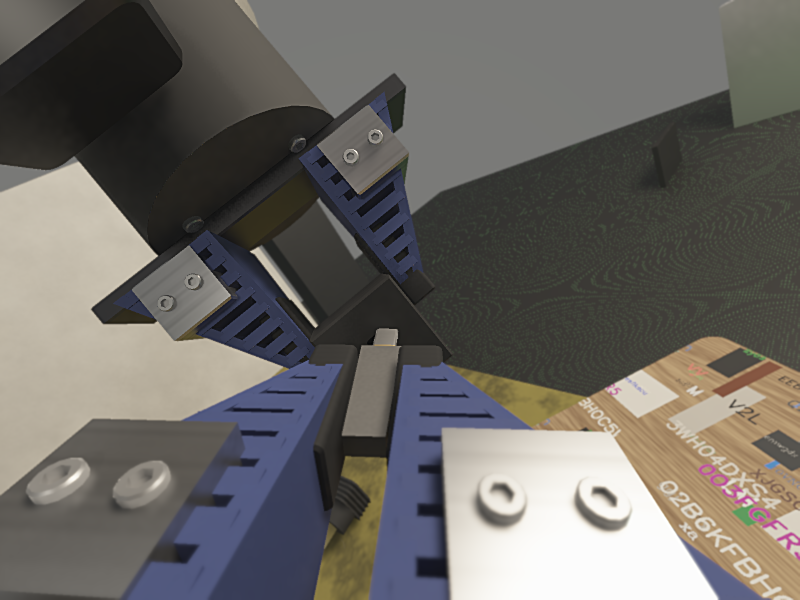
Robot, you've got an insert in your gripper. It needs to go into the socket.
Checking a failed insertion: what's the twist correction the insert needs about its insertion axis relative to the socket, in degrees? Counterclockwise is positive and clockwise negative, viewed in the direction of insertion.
37°
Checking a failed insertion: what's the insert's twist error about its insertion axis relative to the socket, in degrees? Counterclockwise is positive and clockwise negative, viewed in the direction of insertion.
-37°
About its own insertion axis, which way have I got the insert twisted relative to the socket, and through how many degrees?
Clockwise, through 37 degrees.
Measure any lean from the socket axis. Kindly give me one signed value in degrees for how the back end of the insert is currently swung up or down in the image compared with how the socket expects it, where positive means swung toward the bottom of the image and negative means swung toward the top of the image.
+19°
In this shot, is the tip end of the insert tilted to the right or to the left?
It's tilted to the right.
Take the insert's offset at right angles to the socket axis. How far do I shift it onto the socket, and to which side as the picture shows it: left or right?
2 mm to the left
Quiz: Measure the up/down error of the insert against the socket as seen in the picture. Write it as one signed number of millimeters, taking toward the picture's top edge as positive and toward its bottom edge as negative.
+2 mm
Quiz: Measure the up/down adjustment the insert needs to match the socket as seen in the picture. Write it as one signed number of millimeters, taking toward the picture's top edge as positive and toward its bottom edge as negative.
-2 mm
